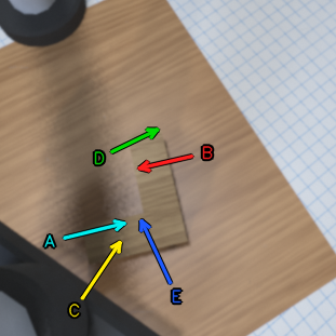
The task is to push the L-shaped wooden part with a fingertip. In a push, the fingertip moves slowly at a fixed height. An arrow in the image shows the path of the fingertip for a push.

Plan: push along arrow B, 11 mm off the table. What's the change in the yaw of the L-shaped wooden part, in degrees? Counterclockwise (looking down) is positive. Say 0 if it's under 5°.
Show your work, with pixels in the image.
The push goes from [191, 156] to [139, 168].
In the image, it goes mostly left.
The center of mass is at [145, 205].
The push's line passes above the center of mass.
Pushing left, above the center of mass, turns it counterclockwise.
Answer: 30
